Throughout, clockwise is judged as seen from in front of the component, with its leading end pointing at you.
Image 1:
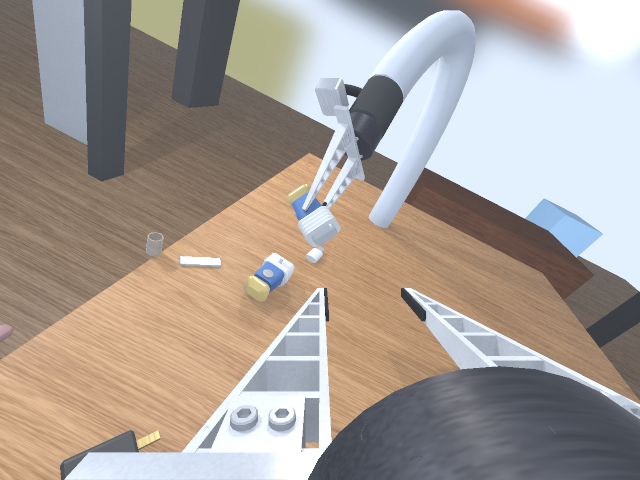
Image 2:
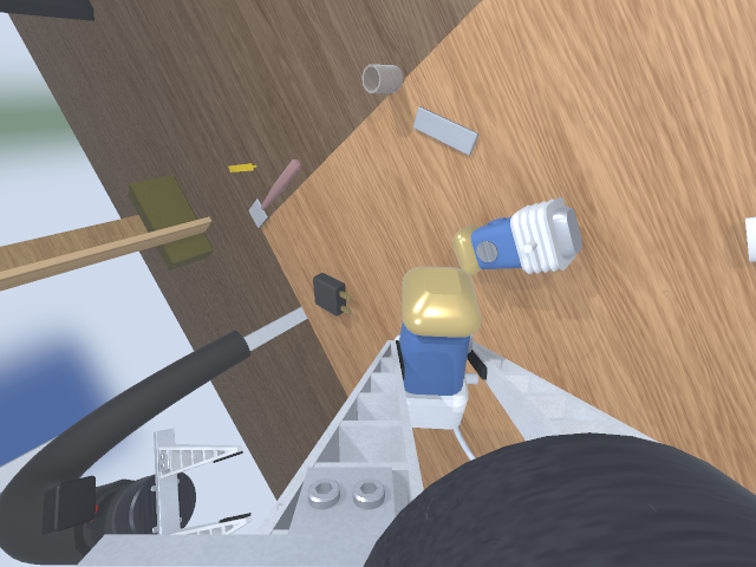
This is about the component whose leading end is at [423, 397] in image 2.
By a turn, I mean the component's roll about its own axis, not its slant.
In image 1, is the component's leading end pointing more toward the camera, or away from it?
toward
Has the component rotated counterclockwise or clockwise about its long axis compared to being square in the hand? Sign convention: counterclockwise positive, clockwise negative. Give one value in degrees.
3
